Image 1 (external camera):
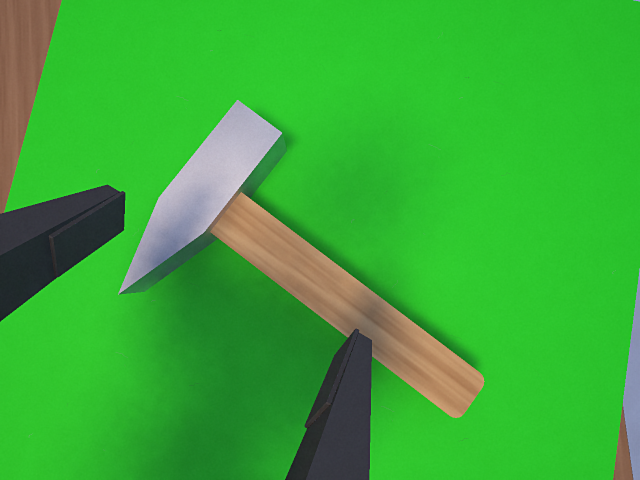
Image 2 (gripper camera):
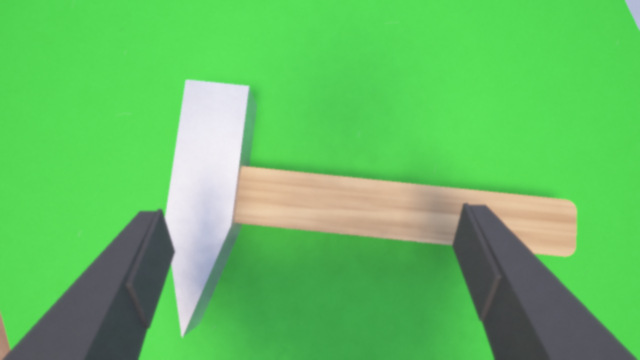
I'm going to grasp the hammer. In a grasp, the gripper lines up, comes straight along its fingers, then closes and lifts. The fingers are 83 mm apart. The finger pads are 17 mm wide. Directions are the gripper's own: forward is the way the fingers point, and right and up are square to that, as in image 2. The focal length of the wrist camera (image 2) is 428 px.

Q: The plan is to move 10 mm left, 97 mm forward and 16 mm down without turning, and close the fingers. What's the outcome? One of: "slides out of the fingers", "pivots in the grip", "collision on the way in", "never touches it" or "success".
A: collision on the way in
